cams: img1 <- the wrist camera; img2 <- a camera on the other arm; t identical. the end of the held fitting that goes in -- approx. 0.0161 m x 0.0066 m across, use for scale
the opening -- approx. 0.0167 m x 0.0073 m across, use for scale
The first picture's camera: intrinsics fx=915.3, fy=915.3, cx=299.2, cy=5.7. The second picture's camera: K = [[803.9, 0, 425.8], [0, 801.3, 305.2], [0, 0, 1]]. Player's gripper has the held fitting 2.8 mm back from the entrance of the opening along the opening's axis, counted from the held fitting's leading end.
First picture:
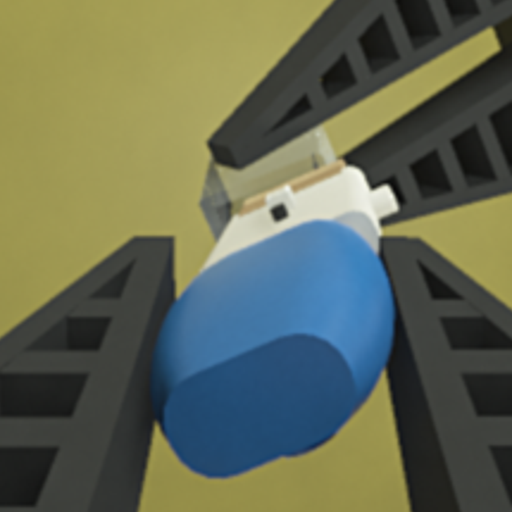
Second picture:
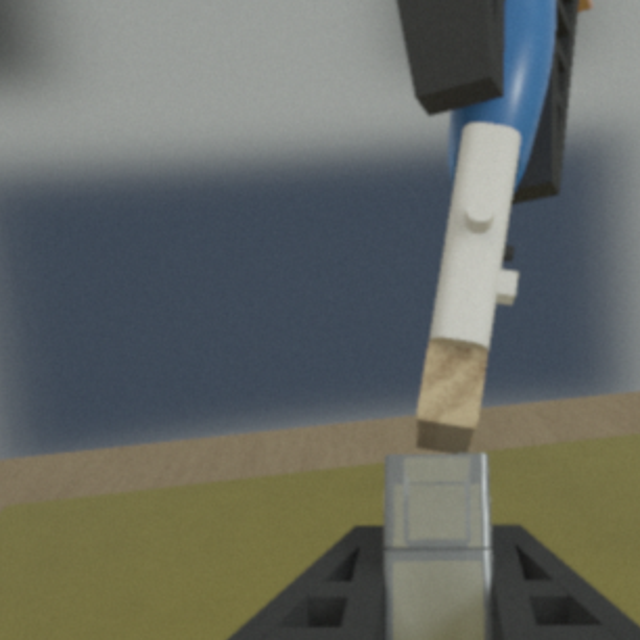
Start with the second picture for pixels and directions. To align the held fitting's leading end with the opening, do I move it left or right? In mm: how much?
0.9 mm left

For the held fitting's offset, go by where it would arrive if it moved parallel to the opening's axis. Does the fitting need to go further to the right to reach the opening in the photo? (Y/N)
N

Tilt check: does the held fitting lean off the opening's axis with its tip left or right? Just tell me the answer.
left

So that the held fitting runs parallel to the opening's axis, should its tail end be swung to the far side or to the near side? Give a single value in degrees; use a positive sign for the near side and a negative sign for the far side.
1

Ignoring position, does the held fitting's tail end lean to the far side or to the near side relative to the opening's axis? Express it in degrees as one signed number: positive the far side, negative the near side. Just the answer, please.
1

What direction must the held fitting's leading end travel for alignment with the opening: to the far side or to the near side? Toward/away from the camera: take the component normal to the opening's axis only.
far side

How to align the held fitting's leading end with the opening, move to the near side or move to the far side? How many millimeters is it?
5.3 mm to the far side

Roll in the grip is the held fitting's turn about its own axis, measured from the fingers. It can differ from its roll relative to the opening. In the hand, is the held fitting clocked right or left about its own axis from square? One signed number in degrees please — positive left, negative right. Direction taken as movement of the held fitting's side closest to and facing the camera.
-25

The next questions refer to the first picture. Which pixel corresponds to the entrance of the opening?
[273, 208]

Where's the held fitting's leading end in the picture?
[302, 198]

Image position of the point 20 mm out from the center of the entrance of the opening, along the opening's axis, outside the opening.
[271, 265]

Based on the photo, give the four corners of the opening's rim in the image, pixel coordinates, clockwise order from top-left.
[214, 207], [313, 168], [330, 209], [232, 247]

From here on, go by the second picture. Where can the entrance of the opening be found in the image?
[436, 470]

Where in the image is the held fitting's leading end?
[443, 438]

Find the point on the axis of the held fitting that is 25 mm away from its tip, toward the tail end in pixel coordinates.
[473, 249]

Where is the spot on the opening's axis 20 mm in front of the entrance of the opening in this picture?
[434, 317]

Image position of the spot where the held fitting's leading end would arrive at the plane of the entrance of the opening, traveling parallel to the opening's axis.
[443, 462]

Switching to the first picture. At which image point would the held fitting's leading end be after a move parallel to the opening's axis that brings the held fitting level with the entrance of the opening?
[302, 191]

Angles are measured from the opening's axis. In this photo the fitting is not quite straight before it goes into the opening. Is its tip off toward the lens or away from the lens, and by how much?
Away from the lens, 9°

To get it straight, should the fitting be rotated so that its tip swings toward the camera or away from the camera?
Toward the camera
